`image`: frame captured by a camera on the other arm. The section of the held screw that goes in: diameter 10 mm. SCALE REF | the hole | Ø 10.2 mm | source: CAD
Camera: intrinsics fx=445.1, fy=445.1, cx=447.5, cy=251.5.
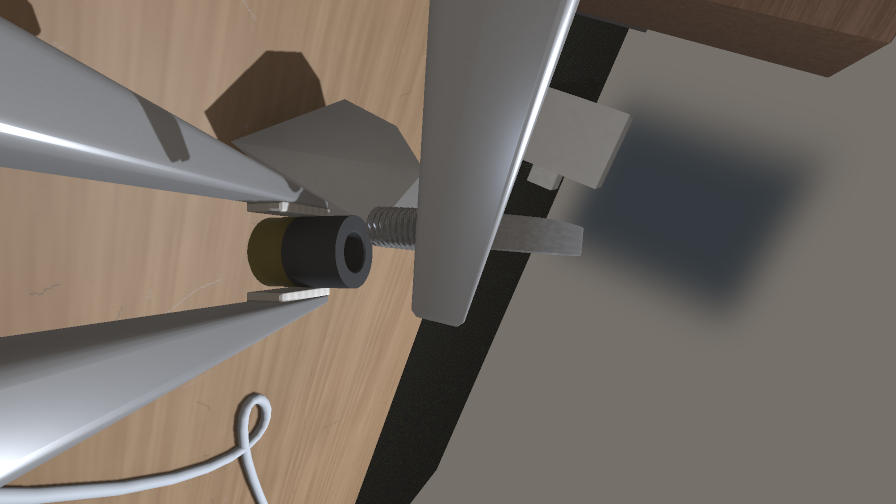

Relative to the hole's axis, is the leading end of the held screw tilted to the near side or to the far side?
far side

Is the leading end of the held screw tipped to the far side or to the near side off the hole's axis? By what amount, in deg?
far side, 11 degrees

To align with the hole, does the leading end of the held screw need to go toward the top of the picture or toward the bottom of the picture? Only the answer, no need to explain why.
down

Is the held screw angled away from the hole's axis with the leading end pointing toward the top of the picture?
yes

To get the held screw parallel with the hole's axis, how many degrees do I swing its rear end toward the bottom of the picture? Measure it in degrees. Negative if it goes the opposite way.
-4

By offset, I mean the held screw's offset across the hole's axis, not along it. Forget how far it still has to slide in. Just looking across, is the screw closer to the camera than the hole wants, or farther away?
closer

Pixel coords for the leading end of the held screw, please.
(377, 226)

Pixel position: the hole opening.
(355, 251)

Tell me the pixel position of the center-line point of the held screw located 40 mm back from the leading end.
(537, 237)

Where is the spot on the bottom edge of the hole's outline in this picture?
(355, 271)

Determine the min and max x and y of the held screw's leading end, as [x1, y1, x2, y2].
[364, 206, 389, 246]

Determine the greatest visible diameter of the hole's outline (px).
40 px

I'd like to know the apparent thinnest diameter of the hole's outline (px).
20 px

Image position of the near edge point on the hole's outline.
(344, 252)

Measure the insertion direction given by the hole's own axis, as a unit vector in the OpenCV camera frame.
[-0.95, 0.00, 0.31]

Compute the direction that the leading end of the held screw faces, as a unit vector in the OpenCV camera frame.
[-0.87, -0.08, 0.48]

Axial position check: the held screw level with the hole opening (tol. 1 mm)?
no

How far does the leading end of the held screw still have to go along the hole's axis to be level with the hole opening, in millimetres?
7.8 mm

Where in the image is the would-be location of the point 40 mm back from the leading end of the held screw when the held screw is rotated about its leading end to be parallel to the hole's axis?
(545, 223)

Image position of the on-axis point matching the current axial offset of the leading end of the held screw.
(383, 251)

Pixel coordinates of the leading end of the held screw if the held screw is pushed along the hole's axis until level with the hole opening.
(349, 227)
